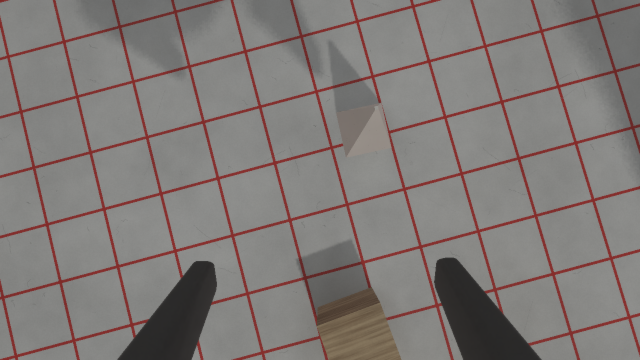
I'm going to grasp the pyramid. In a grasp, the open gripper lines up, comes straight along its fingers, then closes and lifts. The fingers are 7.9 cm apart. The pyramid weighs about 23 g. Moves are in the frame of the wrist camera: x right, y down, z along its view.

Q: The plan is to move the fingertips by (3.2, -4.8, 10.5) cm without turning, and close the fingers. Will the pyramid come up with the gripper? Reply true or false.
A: false

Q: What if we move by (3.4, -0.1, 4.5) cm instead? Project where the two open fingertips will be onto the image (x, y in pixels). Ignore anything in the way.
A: (311, 248) and (477, 246)
